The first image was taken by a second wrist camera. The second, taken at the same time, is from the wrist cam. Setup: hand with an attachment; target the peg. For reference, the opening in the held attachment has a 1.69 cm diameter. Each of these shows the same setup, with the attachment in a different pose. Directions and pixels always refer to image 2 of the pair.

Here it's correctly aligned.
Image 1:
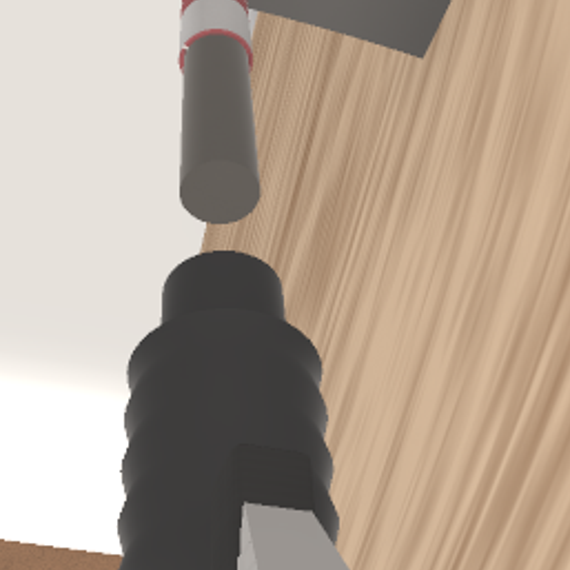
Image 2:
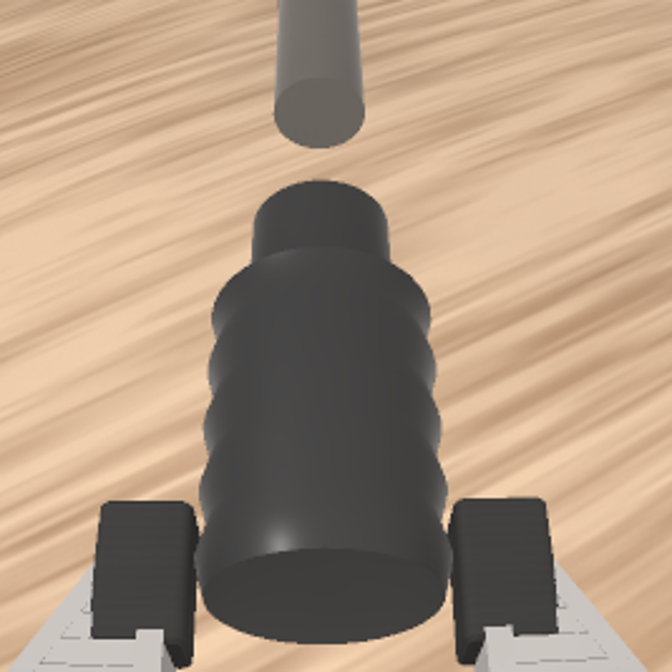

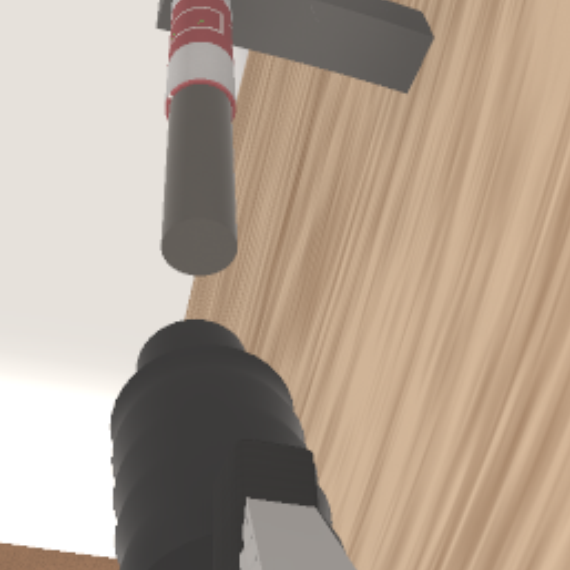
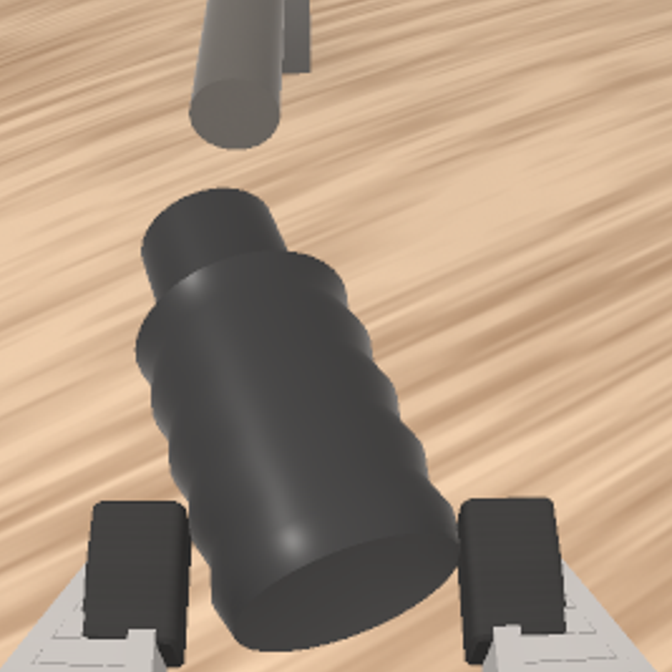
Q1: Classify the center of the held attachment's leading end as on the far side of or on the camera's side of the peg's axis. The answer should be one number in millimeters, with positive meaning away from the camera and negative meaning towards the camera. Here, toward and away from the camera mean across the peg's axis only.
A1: -0.2
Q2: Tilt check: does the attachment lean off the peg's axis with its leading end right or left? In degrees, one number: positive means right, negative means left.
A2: -19.1
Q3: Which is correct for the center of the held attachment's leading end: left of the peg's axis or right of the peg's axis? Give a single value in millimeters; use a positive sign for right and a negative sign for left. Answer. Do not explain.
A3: -2.3
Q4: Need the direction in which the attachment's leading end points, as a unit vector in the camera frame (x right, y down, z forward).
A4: [-0.33, -0.79, 0.52]

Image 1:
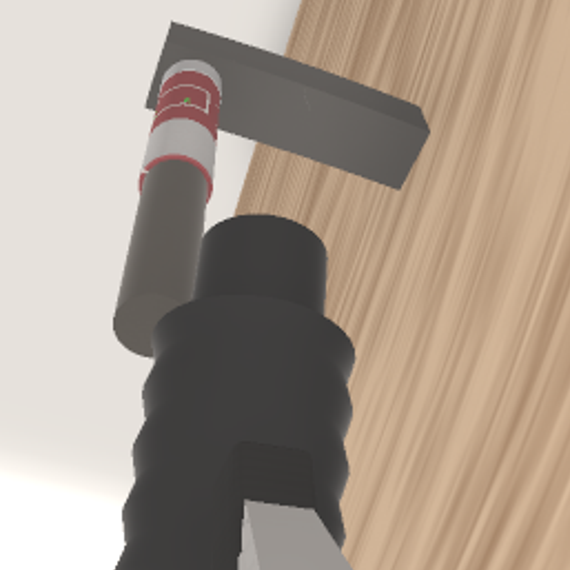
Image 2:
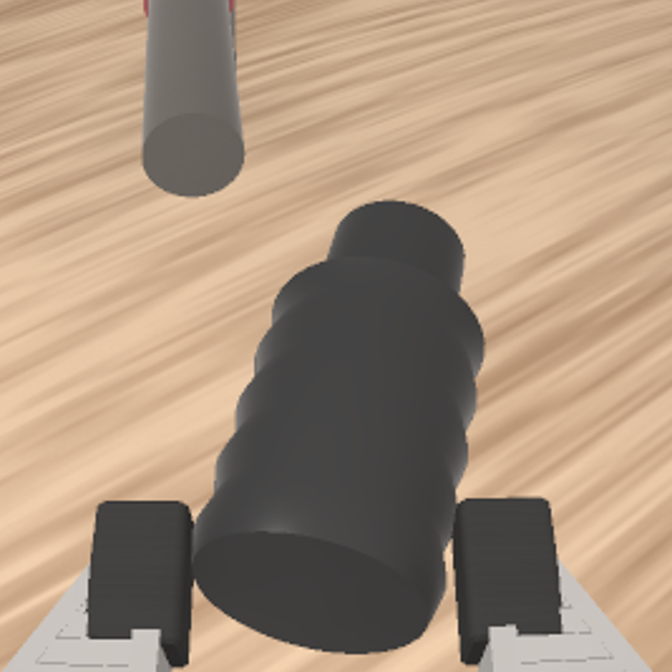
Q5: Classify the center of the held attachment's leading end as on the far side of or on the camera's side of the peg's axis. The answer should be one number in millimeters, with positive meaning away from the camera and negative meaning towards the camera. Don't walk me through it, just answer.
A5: 15.4
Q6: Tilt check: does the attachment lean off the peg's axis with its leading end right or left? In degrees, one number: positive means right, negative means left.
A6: 19.8
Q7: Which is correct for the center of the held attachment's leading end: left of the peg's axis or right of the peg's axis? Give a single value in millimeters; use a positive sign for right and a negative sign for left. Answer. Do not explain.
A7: 28.3
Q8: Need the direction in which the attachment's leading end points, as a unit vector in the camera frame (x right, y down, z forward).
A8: [0.22, -0.77, 0.60]

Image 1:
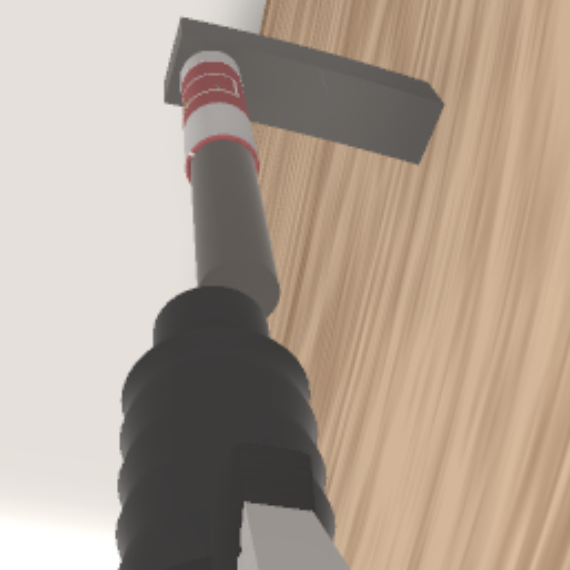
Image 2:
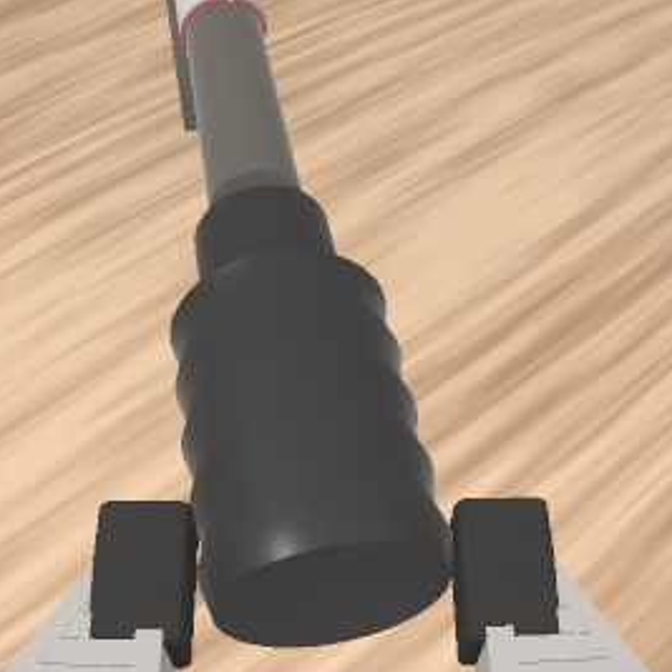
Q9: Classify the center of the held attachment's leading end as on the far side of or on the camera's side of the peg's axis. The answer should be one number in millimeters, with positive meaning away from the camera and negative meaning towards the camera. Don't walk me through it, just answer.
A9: -6.0
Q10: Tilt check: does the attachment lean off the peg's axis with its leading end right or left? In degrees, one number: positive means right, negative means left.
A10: 0.0
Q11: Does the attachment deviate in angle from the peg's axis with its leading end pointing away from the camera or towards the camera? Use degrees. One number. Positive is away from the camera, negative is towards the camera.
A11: 0.0
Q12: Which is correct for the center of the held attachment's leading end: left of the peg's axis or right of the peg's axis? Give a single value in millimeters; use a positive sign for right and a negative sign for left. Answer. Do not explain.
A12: -0.1
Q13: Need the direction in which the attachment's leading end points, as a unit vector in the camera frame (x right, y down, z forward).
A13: [-0.17, -0.81, 0.56]

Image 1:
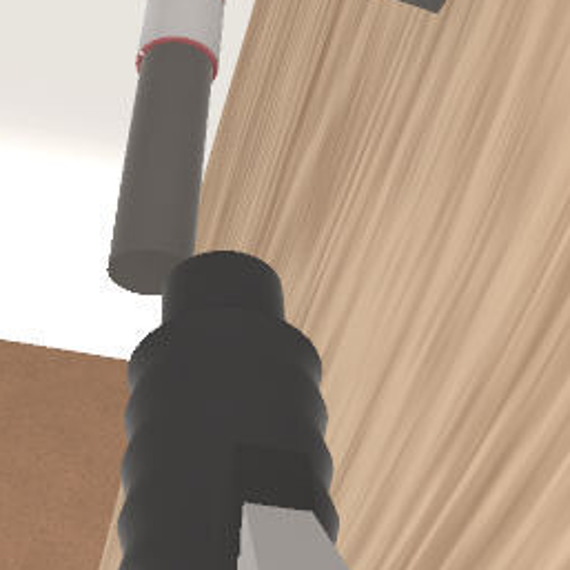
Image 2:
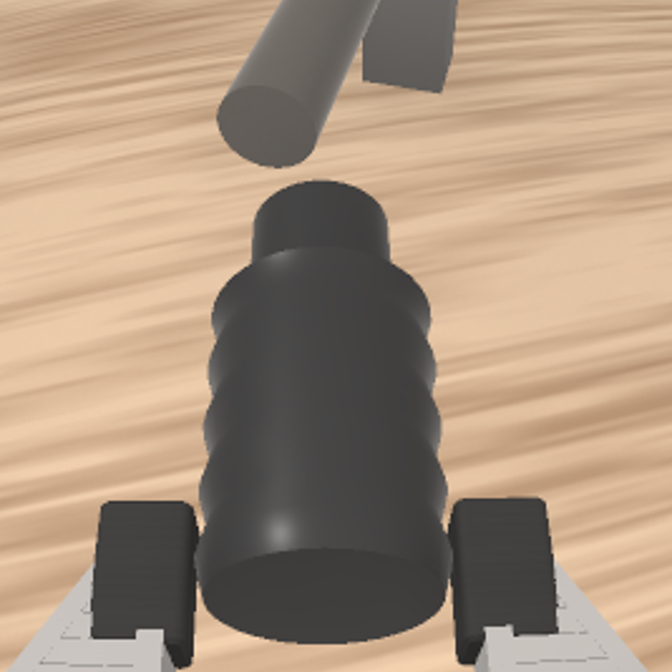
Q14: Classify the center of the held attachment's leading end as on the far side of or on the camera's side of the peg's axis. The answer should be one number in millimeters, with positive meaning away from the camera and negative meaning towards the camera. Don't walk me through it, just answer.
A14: 7.4
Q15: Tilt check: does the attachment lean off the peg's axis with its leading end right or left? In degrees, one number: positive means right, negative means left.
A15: -14.6
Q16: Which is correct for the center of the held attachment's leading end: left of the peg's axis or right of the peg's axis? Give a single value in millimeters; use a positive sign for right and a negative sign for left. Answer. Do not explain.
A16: 13.6
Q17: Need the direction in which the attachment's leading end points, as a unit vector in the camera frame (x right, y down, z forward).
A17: [0.00, -0.83, 0.56]

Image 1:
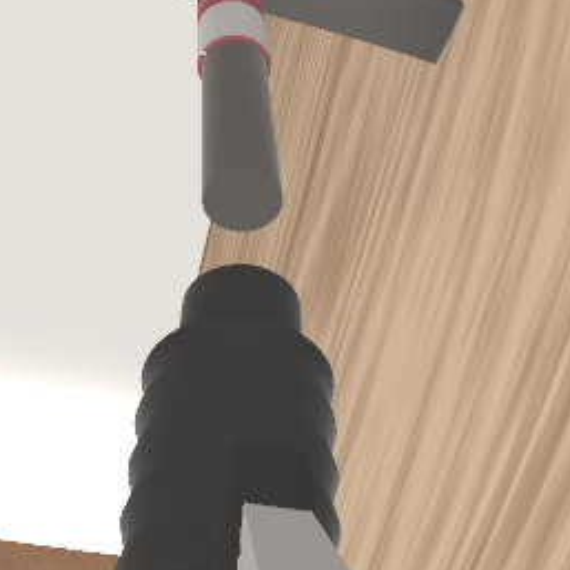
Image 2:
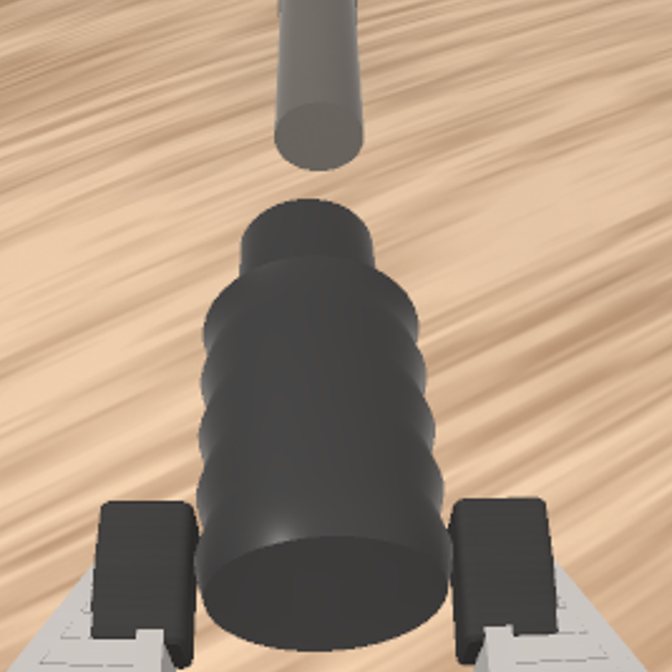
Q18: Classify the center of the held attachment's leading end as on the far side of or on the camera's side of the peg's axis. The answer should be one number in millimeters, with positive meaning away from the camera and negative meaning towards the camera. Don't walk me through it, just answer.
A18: -0.6
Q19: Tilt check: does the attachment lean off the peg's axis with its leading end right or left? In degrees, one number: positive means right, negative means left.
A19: -2.3
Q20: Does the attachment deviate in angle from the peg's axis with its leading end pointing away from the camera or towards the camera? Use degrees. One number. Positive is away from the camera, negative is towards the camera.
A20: 4.6
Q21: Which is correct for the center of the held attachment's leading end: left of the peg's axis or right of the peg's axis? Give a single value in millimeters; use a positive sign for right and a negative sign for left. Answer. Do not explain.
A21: -2.1
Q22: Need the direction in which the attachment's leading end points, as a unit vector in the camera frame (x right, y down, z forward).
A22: [-0.04, -0.78, 0.63]
